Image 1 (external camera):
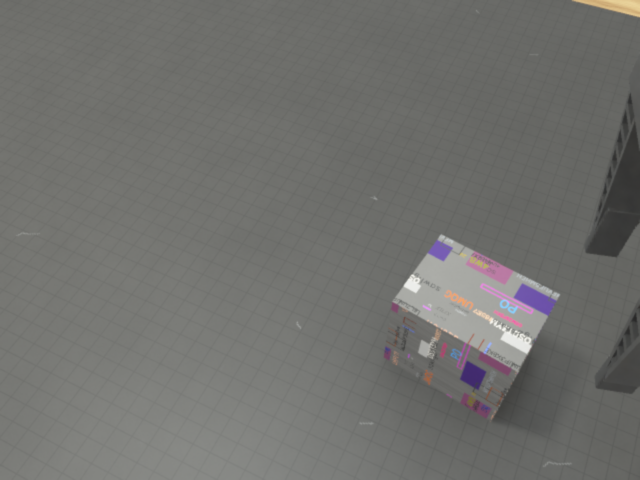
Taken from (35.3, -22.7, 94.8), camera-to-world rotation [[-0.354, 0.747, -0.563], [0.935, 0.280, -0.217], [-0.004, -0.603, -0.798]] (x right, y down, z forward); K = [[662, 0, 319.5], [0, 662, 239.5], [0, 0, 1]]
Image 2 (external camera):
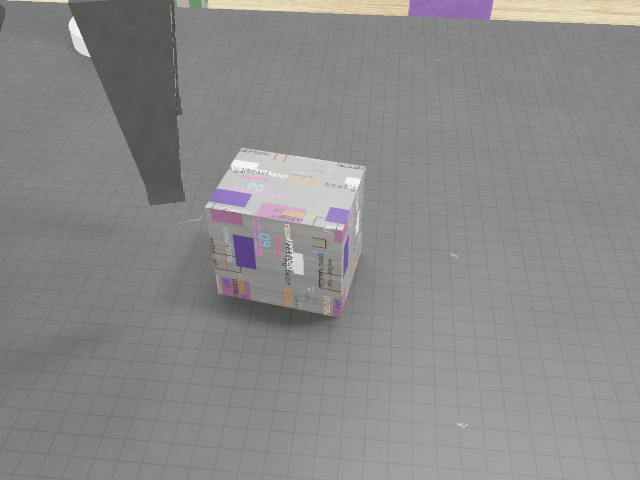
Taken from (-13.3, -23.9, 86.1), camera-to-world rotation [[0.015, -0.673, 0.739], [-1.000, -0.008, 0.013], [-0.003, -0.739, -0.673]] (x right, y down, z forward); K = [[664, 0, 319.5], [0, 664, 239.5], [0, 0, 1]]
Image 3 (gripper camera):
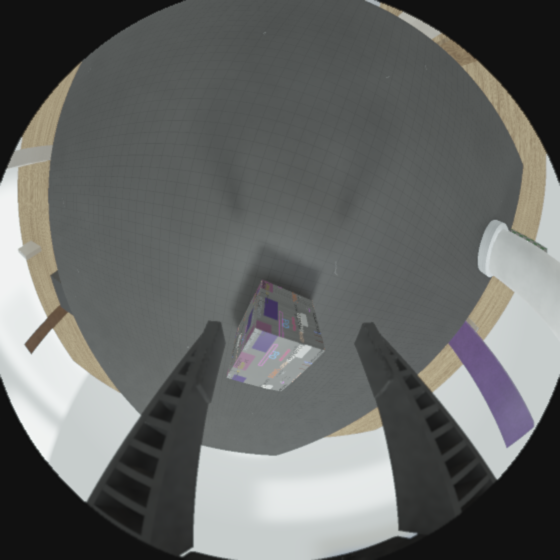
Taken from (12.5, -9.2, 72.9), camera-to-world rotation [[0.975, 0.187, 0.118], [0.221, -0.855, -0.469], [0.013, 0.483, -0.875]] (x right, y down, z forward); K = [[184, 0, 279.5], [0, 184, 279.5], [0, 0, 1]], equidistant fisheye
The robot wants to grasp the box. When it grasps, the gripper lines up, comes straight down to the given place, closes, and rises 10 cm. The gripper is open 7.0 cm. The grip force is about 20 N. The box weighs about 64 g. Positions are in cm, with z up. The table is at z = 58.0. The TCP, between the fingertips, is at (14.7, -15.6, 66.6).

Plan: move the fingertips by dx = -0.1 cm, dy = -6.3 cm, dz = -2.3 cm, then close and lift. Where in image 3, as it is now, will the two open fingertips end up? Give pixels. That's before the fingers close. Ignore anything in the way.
(227, 364) and (311, 366)

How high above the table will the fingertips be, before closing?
6.3 cm

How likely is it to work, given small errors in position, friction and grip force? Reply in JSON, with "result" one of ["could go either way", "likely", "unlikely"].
{"result": "could go either way"}

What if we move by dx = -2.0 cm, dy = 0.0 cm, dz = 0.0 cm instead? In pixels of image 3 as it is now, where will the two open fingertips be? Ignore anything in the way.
(186, 324) and (323, 330)

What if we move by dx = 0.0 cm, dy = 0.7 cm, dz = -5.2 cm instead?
(241, 274) and (337, 277)

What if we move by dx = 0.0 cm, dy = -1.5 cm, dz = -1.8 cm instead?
(229, 329) and (338, 330)
